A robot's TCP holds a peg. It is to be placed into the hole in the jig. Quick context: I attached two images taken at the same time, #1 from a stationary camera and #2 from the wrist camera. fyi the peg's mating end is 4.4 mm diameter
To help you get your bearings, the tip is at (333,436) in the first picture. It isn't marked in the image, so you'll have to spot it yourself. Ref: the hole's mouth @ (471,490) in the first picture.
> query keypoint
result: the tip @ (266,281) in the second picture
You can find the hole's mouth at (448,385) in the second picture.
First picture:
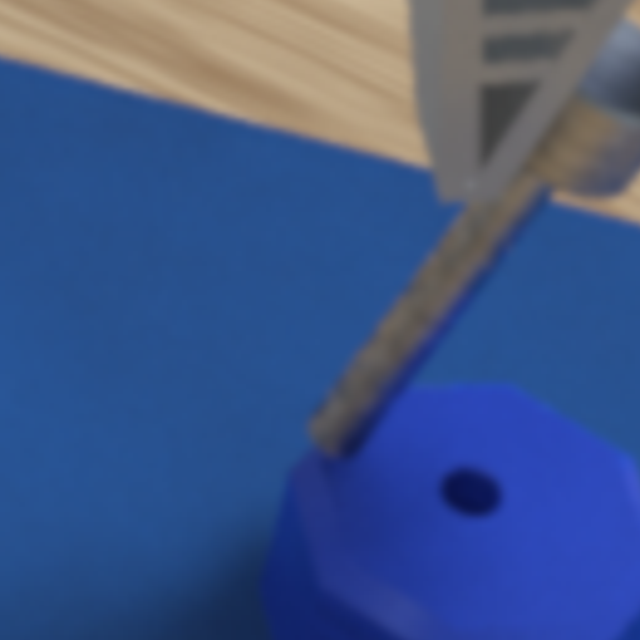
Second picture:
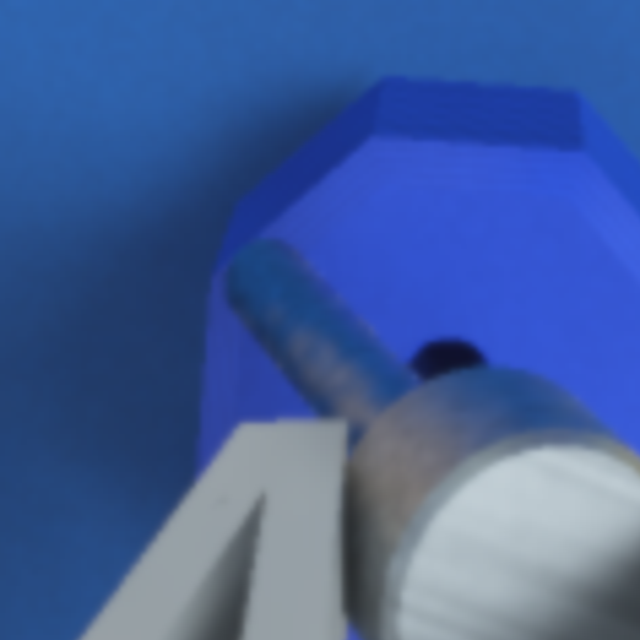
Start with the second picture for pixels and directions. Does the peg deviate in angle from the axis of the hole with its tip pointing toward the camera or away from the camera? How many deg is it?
Away, 3 degrees
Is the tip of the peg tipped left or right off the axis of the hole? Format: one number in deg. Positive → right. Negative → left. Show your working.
Tip at (266,281)
30 mm back along its center line: (450,493)
If it were straight, that would be at (201,510)
The difference has a component of 243.3 px right
At about 24.69 px/mm, that's 243.3 / 24.69 = 9.9 mm
Its rear end leans asin(9.9 / 30) = 19° that way, so its tip points left
So: -19
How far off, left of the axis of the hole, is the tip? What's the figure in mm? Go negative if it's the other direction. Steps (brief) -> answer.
Tip at (266,281), hole at (448,385)
Gap along the axis ≈ 0.9 mm
Pushed straight in, it lands at (267,276)
Its miss has a component of 195.9 px left
Scale that way ≈ 19.53 px/mm
Offset = 195.9 / 19.53 = 10.0 mm
So: 10.0
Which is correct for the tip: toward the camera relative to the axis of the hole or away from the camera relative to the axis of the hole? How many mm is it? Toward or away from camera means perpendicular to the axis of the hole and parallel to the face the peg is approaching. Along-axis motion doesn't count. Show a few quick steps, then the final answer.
The second picture: tip at (266,281), hole at (448,385)
The first picture: tip at (333,436), hole at (471,490)
Let g be the gap along the axis, d the offset away from the second picture's camera, and s the offset to the right in the second picture
s ≈ -10.0 mm
In the second picture it looks -4.4 mm out along the axis: 0.32 g + 0.94 d + 0.1 s = -4.4
In the first picture it looks 0.8 mm out along the axis: 0.67 g - 0.69 d + 0.26 s = 0.8
Solving: g = 1.0 mm, d = -4.0 mm
So: Toward, 4.0 mm
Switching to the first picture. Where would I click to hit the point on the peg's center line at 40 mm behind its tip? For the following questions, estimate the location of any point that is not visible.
(606,70)
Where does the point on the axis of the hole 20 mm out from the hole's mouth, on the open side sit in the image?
(524,310)
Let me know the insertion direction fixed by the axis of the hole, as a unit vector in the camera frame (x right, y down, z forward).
[-0.07, 0.74, 0.66]
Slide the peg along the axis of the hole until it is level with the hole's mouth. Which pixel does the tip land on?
(331,444)
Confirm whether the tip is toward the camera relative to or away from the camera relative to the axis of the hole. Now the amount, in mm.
Away, 0.4 mm
